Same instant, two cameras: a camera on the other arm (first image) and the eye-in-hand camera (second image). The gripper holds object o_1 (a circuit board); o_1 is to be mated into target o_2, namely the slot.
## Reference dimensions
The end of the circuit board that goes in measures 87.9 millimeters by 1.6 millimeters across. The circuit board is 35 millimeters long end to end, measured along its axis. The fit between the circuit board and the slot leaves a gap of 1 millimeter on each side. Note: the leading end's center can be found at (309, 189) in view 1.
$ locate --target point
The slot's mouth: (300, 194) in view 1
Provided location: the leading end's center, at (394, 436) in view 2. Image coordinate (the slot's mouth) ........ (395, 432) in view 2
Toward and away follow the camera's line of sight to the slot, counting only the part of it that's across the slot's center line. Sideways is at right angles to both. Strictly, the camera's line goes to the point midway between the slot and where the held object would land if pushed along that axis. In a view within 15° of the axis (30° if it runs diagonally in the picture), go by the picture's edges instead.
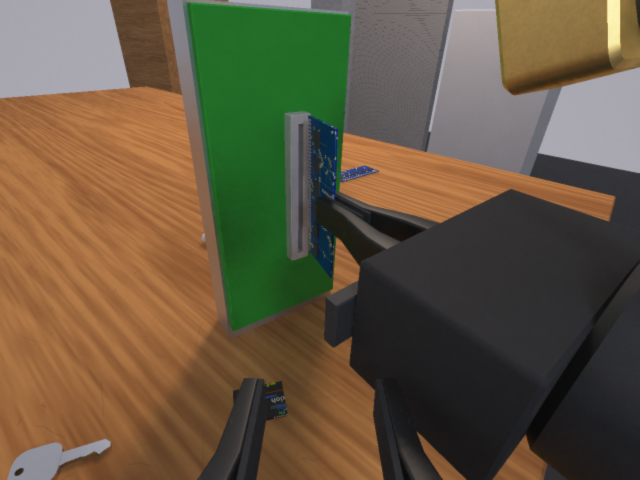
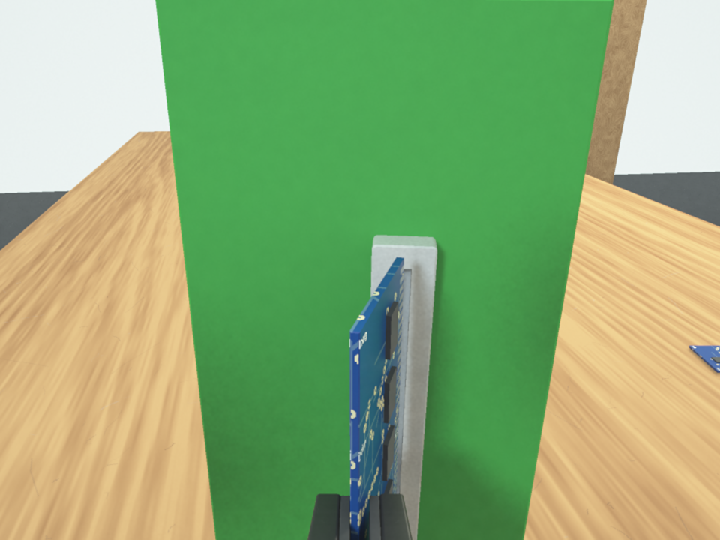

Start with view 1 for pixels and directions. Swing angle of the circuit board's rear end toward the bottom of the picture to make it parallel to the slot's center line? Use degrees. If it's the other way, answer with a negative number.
-6
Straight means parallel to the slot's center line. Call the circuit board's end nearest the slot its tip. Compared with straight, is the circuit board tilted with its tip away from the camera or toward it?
It's tilted with its tip away from the camera.
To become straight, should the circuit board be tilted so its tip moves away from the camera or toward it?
It should be tilted so its tip moves toward the camera.
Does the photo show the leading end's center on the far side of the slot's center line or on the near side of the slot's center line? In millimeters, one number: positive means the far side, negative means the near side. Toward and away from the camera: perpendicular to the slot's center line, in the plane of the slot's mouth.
-5.0
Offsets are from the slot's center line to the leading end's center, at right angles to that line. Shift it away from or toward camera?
Away
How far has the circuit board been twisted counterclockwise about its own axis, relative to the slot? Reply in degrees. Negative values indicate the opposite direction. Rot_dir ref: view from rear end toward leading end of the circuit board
1
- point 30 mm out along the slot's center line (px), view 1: (327, 212)
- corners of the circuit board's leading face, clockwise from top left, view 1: (308, 119), (310, 119), (311, 247), (308, 247)
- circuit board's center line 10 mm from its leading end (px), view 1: (316, 195)
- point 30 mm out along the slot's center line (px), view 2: (394, 527)
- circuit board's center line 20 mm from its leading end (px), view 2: (374, 498)
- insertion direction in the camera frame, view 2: [0.07, -0.37, 0.92]
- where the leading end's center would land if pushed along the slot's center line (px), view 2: (395, 407)
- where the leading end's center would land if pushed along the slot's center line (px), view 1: (300, 183)
